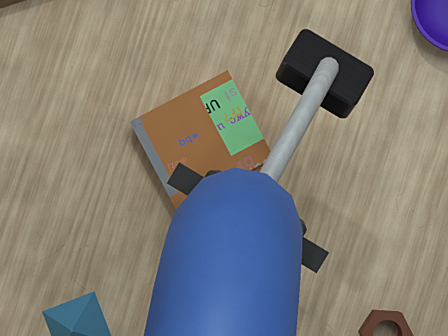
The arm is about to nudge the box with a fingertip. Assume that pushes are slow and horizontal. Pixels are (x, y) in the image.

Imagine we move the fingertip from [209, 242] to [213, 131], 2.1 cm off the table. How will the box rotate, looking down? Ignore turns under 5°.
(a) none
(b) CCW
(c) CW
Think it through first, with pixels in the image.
In the image, it goes mostly up.
The center of mass is at [202, 141].
The push's line passes right of the center of mass.
Pushing up, right of the center of mass, turns it counterclockwise.
Answer: b
